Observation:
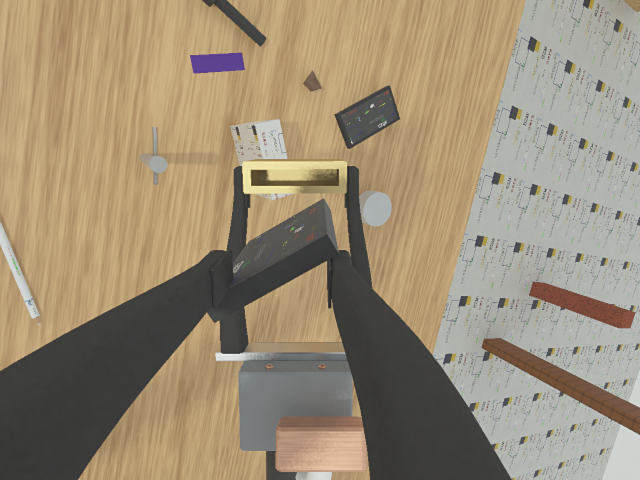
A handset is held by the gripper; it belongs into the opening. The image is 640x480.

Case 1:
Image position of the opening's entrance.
(294, 177)
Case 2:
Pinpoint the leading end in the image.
(289, 225)
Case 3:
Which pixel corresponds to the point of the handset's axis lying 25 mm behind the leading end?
(286, 234)
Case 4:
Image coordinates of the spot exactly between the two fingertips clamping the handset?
(279, 265)
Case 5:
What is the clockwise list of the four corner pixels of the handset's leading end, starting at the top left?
(249, 241), (323, 197), (330, 210), (256, 252)
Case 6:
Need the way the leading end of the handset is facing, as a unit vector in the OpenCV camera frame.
[0.00, -0.23, 0.97]
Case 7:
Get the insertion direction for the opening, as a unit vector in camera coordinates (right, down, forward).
[0.00, -0.23, 0.97]
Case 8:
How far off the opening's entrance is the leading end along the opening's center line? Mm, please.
Unclear from nearly end-on: about 1 to 27 mm. A side view would settle it.
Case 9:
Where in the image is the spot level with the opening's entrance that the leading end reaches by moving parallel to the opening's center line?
(290, 222)
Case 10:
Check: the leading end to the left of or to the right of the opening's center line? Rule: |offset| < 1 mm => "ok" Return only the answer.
Left
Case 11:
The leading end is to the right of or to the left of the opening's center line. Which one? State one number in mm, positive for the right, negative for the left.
-3
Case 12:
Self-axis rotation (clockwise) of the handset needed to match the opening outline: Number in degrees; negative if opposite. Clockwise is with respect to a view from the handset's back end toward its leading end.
+29.9
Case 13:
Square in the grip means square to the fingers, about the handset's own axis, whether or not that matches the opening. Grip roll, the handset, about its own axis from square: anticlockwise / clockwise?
Anticlockwise
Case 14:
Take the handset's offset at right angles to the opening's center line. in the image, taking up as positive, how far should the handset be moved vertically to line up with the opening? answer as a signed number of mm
+28 mm
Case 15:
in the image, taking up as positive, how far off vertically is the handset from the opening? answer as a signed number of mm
-28 mm
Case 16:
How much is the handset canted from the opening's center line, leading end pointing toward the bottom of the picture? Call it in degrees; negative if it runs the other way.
+0.2
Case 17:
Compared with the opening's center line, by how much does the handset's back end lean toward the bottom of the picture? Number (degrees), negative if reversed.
-0.2
